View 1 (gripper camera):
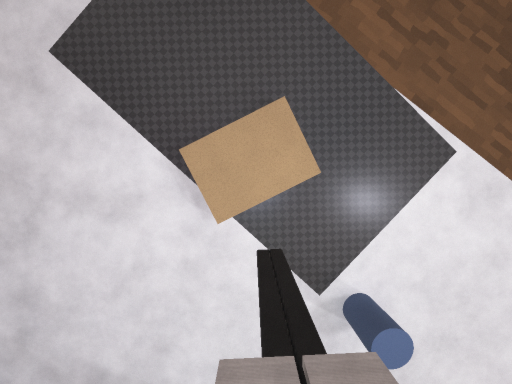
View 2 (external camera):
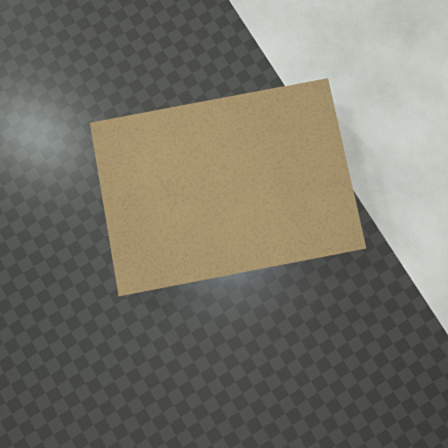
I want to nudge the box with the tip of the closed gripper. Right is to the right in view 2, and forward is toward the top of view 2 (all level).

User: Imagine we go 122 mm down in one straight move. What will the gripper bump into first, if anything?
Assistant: Nothing
